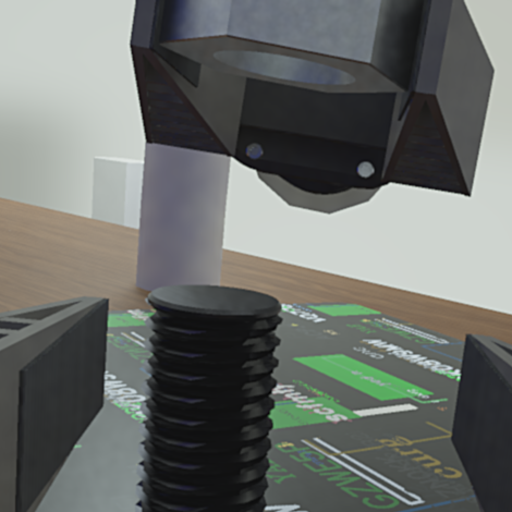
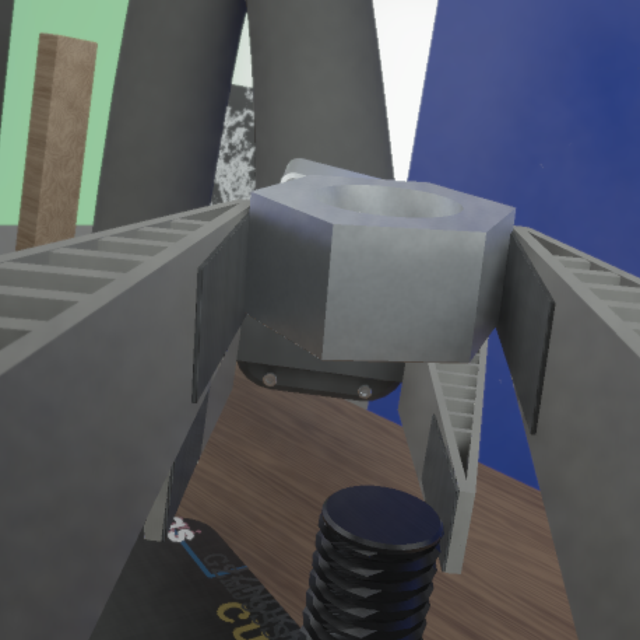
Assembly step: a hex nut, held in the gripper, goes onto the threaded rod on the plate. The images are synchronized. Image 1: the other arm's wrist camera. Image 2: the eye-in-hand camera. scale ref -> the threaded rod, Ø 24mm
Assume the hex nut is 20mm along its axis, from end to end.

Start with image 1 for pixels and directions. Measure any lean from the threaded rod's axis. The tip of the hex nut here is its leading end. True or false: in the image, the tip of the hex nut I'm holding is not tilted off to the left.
False
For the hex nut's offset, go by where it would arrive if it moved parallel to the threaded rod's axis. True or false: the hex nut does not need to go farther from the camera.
True
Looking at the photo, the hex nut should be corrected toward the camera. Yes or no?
Yes
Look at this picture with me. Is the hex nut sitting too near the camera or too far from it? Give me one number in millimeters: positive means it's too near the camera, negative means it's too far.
-8.6 mm
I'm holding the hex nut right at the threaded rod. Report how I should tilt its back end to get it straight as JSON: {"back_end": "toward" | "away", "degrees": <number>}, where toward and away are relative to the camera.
{"back_end": "toward", "degrees": 5}
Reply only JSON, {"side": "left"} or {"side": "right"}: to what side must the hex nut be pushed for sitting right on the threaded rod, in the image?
{"side": "left"}
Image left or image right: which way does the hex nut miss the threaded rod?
Image right
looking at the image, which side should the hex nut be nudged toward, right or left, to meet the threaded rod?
left
